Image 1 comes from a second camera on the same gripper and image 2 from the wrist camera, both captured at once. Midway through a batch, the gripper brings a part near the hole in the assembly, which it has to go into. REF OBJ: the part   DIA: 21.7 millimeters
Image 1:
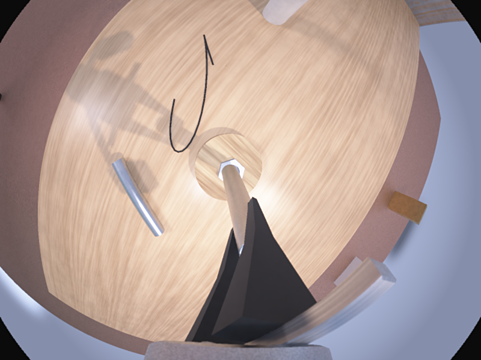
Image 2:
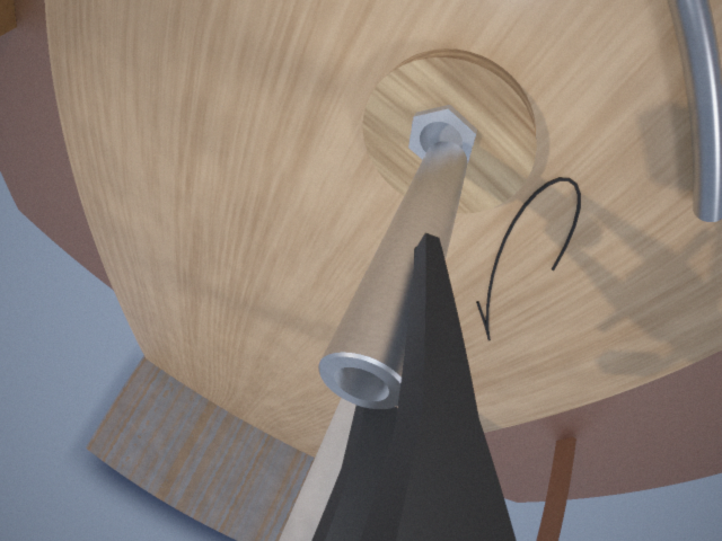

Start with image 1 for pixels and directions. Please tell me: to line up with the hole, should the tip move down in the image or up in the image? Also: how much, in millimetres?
down, 4.3 mm
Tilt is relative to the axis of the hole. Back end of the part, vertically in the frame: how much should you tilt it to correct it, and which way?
8°, up
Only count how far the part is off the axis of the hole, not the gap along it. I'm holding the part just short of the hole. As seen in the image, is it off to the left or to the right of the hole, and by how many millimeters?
To the left, 5.1 mm
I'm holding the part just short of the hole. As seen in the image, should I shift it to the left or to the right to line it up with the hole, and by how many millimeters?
To the right, 5.1 mm
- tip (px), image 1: (229, 172)
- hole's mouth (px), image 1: (231, 172)
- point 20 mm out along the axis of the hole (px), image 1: (234, 176)
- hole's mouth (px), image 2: (440, 141)
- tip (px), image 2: (446, 161)
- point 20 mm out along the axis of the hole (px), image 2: (432, 159)
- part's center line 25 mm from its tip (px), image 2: (438, 181)
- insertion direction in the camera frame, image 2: [0.36, -0.71, 0.60]
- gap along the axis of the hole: 13.4 mm
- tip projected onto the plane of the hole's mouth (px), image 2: (450, 149)
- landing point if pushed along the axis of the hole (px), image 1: (228, 169)
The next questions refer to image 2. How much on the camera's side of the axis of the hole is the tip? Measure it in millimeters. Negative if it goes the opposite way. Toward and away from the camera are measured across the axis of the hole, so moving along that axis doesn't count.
-2.1
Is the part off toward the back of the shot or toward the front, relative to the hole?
Toward the back
